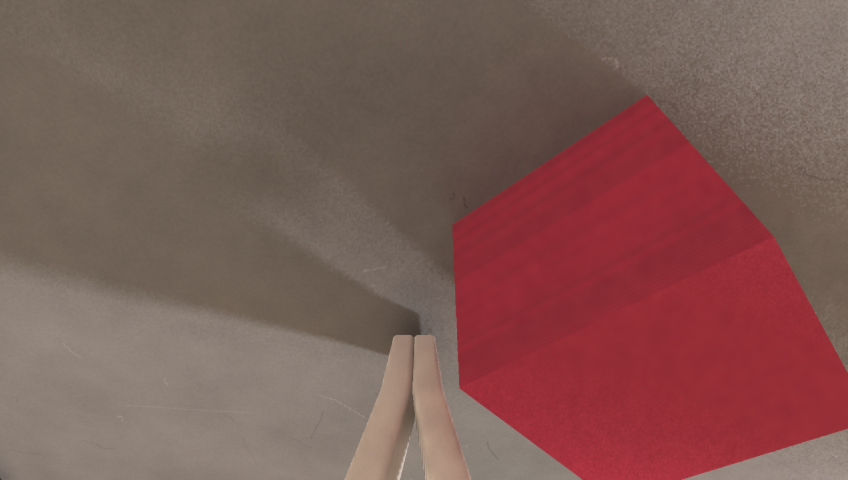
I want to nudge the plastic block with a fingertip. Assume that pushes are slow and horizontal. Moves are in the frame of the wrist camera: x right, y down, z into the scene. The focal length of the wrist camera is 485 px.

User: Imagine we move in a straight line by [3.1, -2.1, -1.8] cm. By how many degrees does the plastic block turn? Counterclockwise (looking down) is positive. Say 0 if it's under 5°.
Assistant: 0

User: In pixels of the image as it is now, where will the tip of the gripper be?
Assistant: [546, 283]

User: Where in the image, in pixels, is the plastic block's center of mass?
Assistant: [628, 307]

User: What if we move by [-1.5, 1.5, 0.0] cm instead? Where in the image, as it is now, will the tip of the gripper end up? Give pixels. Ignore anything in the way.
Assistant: [361, 408]
